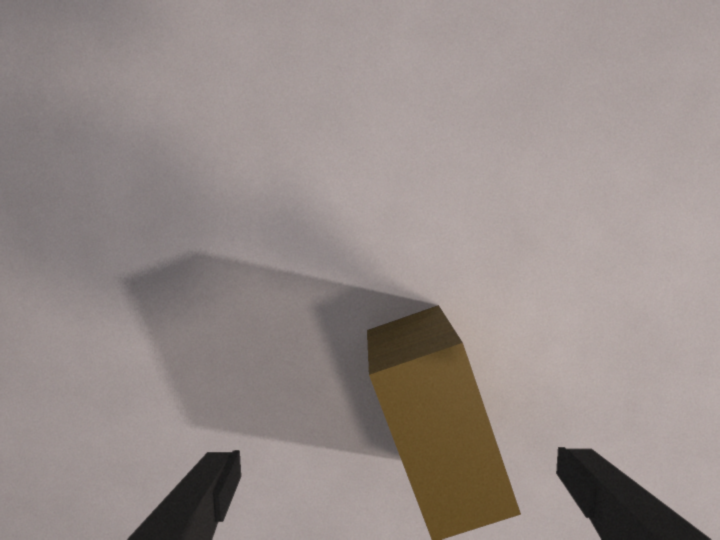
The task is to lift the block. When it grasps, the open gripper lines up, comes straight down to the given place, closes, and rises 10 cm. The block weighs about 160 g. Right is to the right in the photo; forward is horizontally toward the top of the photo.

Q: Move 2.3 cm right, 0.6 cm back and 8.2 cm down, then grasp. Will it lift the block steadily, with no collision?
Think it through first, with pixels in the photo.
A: Open fingertips: (336, 370) and (532, 368)
Their height above the table: 3.1 cm
Way in: clear.
The fingers overlap it by 2.7 cm from their tips.
Width at the pads: 4.1 cm
Once gripped, the pads press on it about 15° from head-on.
Weight: about 160 g
Center of mass: (435, 412), 2.3 cm horizontally from the middle of where it's gripped
The pads can hold that.
Answer: Yes
